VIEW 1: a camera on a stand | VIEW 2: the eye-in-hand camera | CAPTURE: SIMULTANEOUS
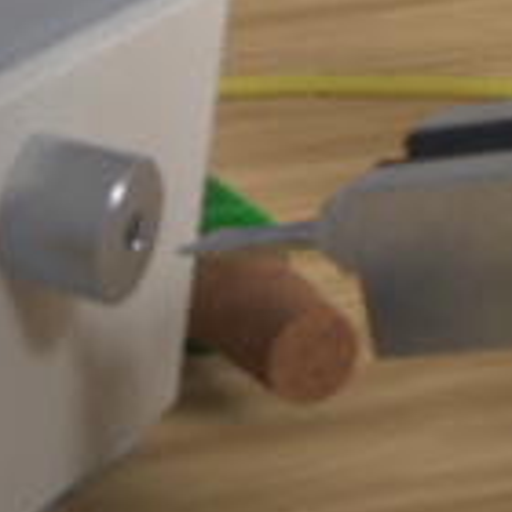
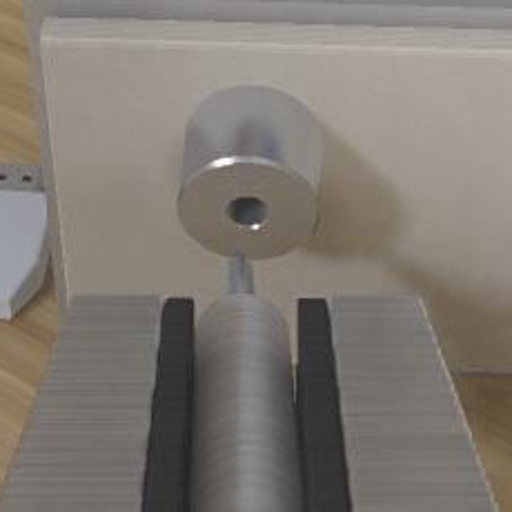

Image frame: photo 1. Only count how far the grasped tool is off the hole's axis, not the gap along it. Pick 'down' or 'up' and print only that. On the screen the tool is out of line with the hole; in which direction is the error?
down

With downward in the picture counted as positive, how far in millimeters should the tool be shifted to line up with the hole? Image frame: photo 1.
-1 mm

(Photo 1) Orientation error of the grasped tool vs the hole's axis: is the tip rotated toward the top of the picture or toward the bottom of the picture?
down

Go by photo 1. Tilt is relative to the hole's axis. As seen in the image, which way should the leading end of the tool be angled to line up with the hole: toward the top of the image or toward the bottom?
top
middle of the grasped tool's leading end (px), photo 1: [176, 251]
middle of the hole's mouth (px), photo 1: [133, 232]
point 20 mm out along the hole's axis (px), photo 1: [336, 285]
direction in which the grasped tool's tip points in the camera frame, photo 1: [-0.90, 0.15, 0.40]
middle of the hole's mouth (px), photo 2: [248, 212]
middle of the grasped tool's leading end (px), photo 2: [238, 250]
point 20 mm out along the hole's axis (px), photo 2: [236, 377]
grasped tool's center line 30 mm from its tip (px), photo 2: [244, 429]
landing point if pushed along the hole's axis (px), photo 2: [241, 216]
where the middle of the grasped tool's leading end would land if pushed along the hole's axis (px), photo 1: [130, 239]
